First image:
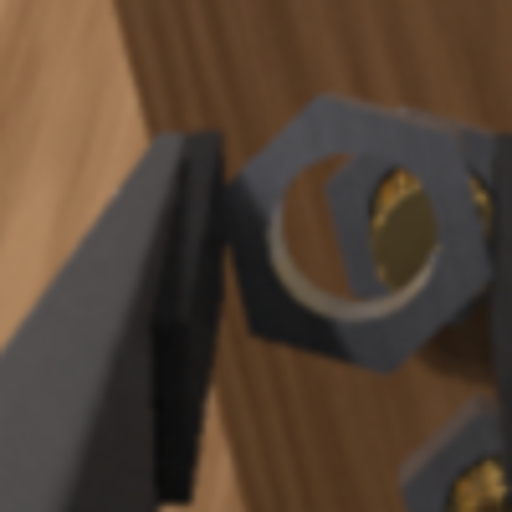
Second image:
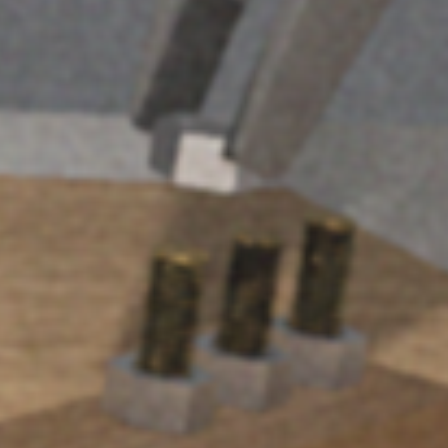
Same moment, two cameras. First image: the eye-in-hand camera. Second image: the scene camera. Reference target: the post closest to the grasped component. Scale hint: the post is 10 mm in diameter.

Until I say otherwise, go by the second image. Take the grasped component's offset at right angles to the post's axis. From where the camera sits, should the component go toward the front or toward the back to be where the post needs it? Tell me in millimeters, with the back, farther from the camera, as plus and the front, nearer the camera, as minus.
+6.1 mm
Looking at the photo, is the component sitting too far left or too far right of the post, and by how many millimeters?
Too far right, 1.9 mm
